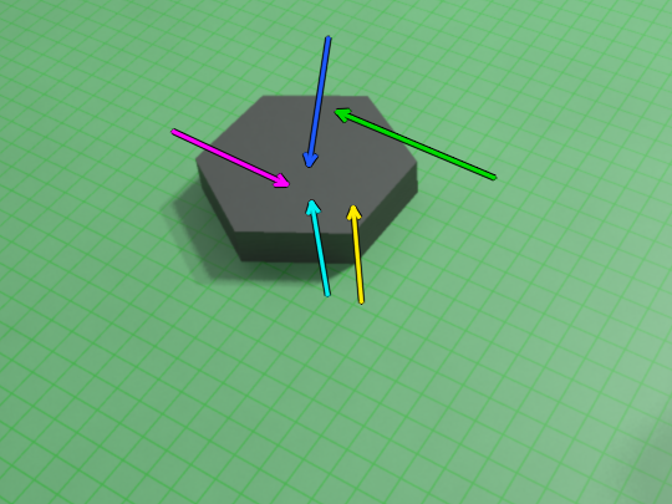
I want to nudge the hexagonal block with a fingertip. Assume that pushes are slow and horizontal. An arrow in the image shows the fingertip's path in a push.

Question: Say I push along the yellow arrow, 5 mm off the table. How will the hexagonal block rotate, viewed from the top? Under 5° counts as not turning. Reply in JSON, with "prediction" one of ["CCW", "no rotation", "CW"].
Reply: {"prediction": "CCW"}

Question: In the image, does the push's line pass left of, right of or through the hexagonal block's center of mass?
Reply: Right of it

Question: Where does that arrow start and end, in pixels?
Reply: From (361, 301) to (353, 207)
